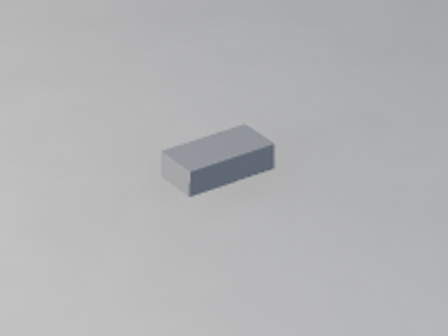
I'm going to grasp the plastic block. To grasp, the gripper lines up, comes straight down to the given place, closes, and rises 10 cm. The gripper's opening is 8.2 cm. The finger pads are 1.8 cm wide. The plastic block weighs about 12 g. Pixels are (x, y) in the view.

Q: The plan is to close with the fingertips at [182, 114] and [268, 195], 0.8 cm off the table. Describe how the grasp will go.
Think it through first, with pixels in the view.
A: Way in: clear.
The fingers overlap it by 0.5 cm from their tips.
Width at the pads: 2.4 cm
Once gripped, the pads press on it head-on.
Weight: about 12 g
Center of mass: [217, 159], 0.4 cm horizontally from the middle of where it's gripped
The pads can hold that.
Answer: It's held firmly, and lifts cleanly.
